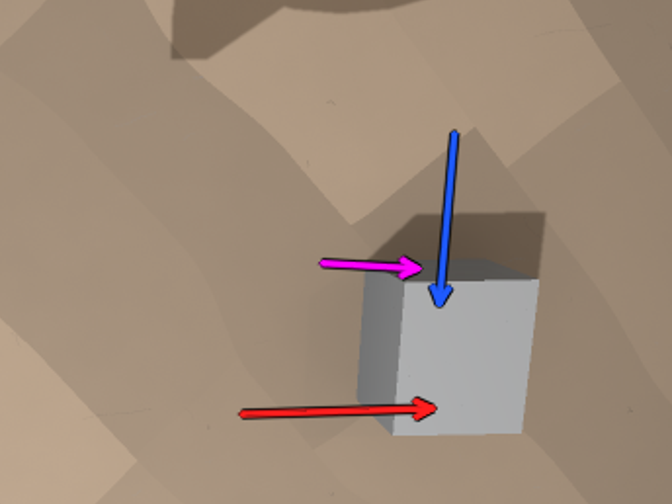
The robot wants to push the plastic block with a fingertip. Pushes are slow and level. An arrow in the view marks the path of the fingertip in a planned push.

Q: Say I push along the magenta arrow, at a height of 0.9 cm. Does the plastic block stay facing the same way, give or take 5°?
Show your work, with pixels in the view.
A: The push goes from (323, 263) to (417, 268).
In the view, it goes mostly right.
The center of mass is at (440, 344). Projected to the push's height, it's at (429, 336).
The push's line passes above the center of mass.
Pushing right, above the center of mass, turns it clockwise.
Answer: No
